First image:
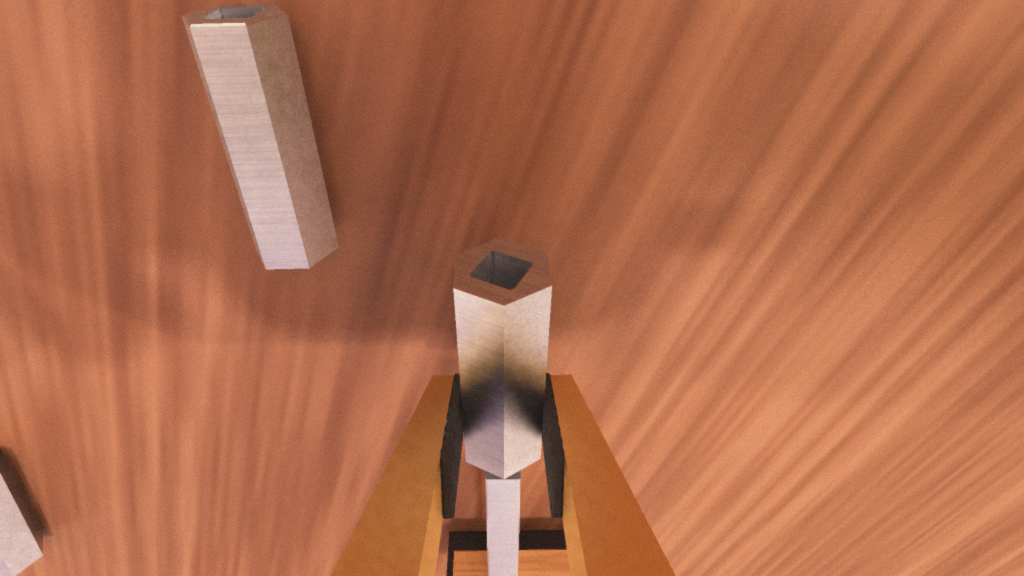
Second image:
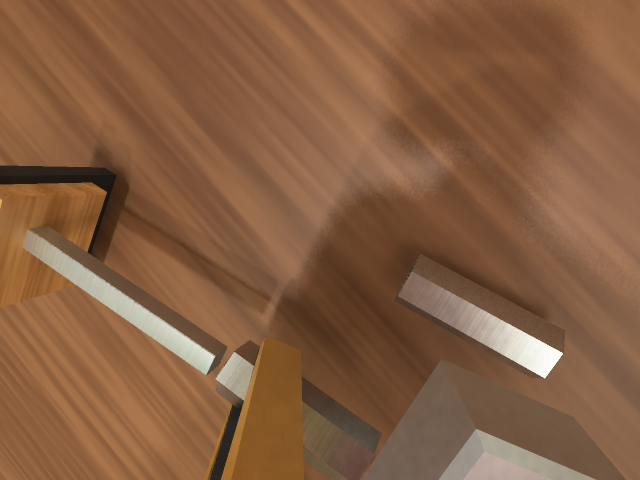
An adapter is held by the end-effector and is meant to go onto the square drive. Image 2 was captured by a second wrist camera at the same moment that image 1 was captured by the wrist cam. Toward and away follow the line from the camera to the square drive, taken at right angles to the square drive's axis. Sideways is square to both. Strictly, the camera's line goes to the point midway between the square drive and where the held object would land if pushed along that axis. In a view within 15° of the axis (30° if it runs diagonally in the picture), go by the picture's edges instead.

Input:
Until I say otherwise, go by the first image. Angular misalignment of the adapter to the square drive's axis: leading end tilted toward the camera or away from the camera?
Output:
away

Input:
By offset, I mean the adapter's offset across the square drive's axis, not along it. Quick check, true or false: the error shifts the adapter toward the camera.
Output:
False

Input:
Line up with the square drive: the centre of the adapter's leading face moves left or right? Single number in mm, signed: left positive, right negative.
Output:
0

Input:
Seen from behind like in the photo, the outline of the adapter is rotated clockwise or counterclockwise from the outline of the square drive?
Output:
clockwise

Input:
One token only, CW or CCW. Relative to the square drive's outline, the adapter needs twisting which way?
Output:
CCW
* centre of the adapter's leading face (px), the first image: (502,443)
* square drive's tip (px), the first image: (502,464)
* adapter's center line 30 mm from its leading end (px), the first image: (501,321)
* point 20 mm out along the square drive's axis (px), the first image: (502,386)
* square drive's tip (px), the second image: (217,360)
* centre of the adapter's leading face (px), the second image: (232,364)
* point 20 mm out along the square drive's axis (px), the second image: (282,405)
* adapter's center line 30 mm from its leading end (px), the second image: (330,437)
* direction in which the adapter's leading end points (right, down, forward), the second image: [-0.83, -0.50, 0.25]
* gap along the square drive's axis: 3 mm
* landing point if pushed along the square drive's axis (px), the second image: (221,357)
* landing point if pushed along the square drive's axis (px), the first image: (502,455)
